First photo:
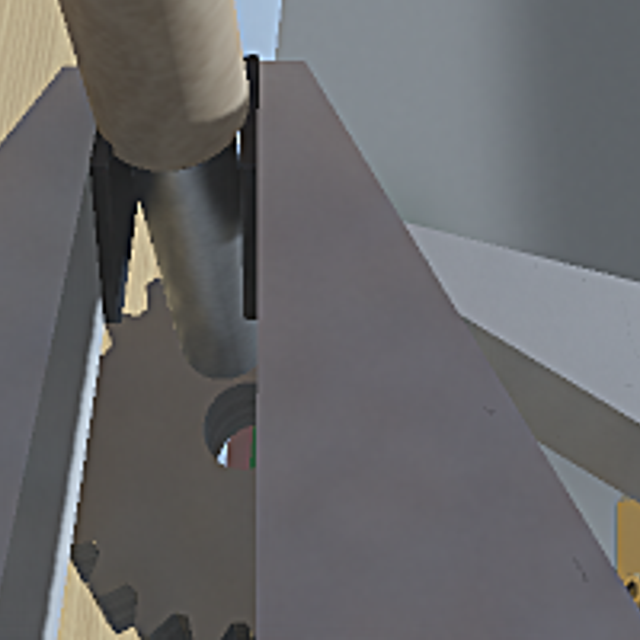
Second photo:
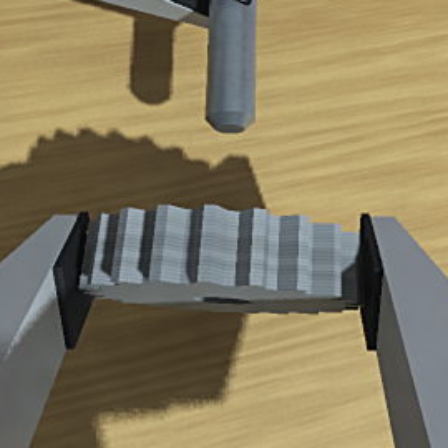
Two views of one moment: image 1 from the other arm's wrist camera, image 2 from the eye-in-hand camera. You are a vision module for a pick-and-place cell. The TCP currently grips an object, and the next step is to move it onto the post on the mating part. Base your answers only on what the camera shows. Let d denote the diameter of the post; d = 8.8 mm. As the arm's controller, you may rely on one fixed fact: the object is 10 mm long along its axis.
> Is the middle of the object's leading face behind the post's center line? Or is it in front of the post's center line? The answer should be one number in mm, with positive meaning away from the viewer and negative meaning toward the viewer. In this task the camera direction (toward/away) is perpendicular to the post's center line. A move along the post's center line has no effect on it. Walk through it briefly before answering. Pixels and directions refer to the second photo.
The second photo: leading end at (227, 237), post at (229, 129)
The first photo: leading end at (246, 424), post at (227, 343)
Let g be the gap along the axis, d the offset away from the second photo's camera, and s the offset to the right in the second photo
s ≈ 0.0 mm
In the second photo it looks 17.5 mm out along the axis: 0.95 g + 0.31 d = 17.5
In the first photo it looks 0.1 mm across the axis (right is positive): -0.93 d + 0.37 s = 0.1
Solving: g = 18.5 mm, d = -0.1 mm
Answer: -0.1
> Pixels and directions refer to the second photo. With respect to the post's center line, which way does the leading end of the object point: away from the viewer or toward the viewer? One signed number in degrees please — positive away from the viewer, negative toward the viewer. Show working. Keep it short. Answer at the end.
If it were straight, the object would be seen about 82° from end-on
It's seen about 79° from end-on
Its rear end leans 82 - 79 = 3° toward the viewer, so its leading end points away from the viewer
Answer: 3
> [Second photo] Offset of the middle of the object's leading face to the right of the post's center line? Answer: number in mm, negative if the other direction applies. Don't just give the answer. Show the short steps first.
Leading end at (227, 237), post at (229, 129)
Gap along the axis ≈ 18.5 mm
Pushed straight on, it lands at (229, 129)
Its miss has a component of 0.0 px to the left
Scale that way ≈ 5.84 px/mm
Offset = 0.0 / 5.84 = 0.0 mm
Answer: 0.0
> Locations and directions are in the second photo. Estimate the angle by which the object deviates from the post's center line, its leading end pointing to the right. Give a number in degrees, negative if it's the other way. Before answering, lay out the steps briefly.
Leading end at (227, 237)
10 mm back along its center line: (222, 302)
If it were straight, that would be at (225, 302)
The difference has a component of 3.1 px to the left
At about 6.44 px/mm, that's 3.1 / 6.44 = 0.5 mm
Its rear end leans asin(0.5 / 10) = 3° that way, so its leading end points to the right
Answer: 3
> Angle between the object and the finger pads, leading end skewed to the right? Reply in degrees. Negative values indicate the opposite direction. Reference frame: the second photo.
3
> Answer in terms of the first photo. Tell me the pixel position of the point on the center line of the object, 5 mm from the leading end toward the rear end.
(252, 446)
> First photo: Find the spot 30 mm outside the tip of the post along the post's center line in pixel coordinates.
(255, 467)
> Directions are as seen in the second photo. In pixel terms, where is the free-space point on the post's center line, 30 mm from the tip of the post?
(225, 313)
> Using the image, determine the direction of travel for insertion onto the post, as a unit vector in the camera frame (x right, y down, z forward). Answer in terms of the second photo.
[0.00, -0.94, 0.34]
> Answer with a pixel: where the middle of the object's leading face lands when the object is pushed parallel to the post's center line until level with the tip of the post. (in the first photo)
(228, 343)
